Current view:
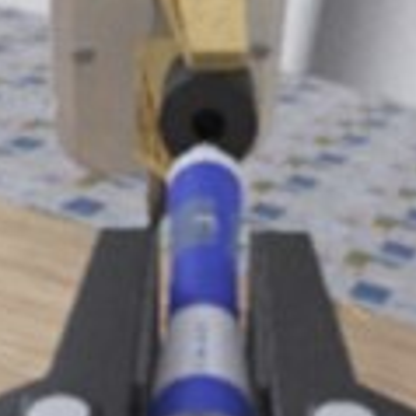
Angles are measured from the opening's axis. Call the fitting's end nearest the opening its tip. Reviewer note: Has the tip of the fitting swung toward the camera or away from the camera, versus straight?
The tip has swung 3° toward the camera.
